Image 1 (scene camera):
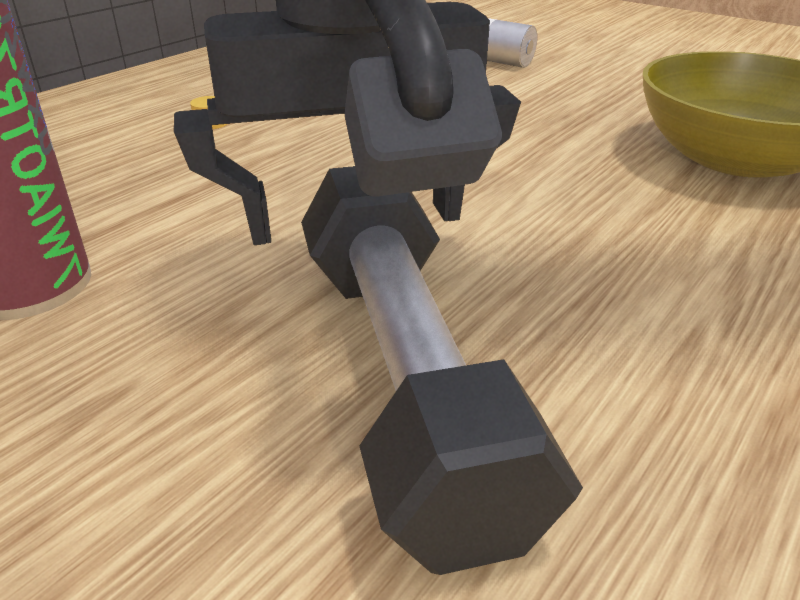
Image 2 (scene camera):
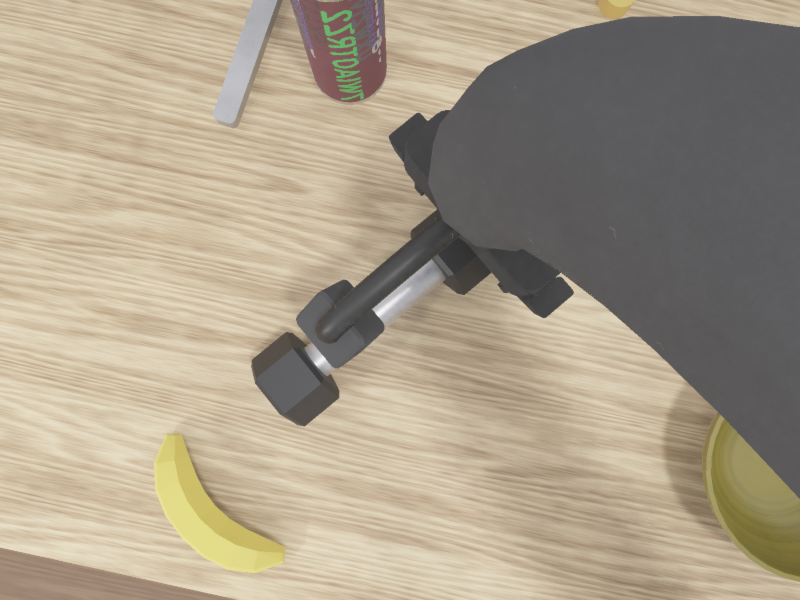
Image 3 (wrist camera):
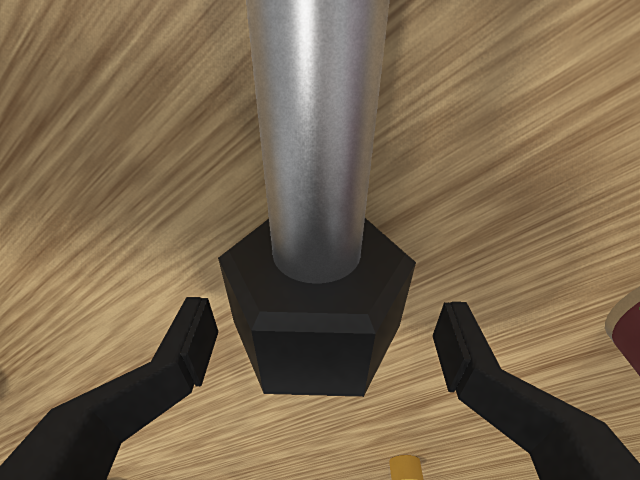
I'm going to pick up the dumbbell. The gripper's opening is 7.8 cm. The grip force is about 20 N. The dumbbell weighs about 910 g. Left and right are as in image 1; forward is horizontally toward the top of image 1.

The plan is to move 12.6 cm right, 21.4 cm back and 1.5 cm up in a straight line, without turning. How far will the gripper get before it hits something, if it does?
About 10.5 cm
